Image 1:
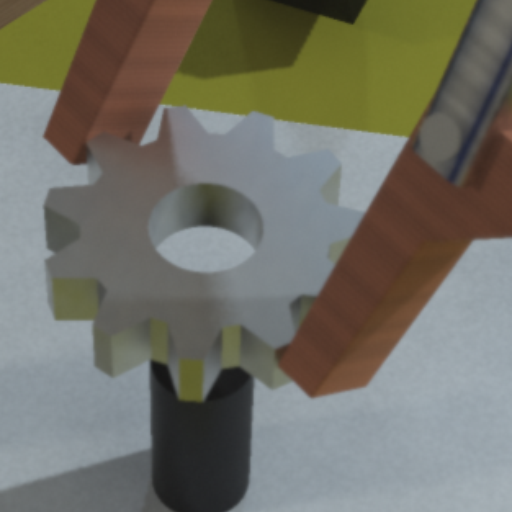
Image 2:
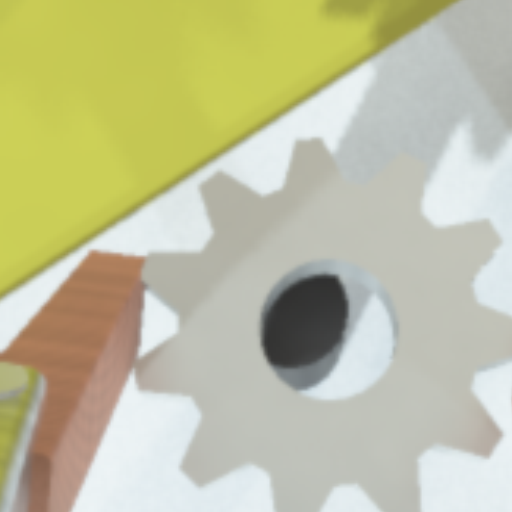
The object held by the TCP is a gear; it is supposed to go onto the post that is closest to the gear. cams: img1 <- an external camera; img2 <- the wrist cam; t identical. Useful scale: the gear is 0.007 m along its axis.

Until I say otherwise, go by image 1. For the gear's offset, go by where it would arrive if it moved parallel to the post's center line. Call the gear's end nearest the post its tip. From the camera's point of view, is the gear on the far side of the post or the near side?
The far side

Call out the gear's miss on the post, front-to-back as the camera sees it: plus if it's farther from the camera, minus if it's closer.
+5.4 mm
